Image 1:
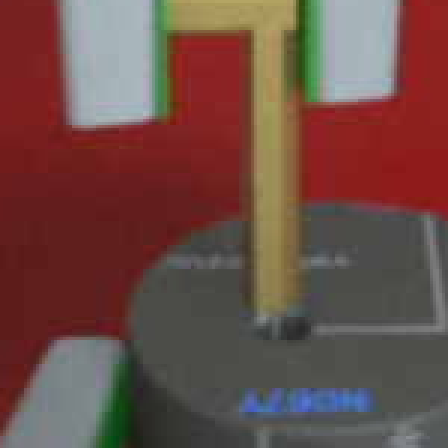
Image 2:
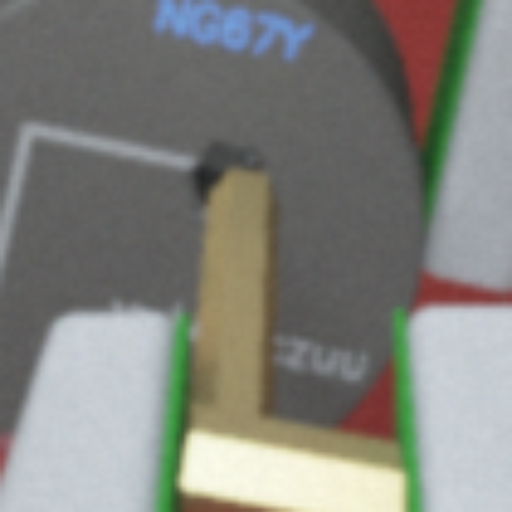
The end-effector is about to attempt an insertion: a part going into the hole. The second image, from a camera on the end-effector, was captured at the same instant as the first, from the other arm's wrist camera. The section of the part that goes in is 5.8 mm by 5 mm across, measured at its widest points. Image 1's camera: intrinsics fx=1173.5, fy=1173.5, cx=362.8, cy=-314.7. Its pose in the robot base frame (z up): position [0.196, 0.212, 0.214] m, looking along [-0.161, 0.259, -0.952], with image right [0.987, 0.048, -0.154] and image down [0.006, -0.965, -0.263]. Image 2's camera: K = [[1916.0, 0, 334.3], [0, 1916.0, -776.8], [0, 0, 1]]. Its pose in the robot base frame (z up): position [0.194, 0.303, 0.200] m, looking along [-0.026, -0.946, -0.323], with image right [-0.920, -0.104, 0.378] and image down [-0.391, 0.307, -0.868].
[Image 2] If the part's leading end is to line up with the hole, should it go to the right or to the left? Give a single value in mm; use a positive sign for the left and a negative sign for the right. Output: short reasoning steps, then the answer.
Tip at (244, 199), hole at (227, 184)
Gap along the axis ≈ 2.8 mm
Pushed straight in, it lands at (245, 180)
Its miss has a component of 17.5 px to the right
Scale that way ≈ 12.14 px/mm
Offset = 17.5 / 12.14 = 1.4 mm
Final answer: 1.4
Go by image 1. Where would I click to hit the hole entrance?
(283, 324)
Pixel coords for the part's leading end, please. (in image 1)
(270, 301)
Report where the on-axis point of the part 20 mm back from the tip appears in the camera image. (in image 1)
(269, 116)
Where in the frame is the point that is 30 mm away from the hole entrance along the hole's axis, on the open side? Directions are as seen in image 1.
(282, 47)
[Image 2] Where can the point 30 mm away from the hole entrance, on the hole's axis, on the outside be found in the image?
(209, 423)
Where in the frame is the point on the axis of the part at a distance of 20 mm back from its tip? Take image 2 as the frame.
(235, 352)
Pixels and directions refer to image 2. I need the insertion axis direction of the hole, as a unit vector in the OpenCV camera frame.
[-0.02, -0.03, 1.00]
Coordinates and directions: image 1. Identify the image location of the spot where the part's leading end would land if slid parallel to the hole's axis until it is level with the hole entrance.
(270, 327)
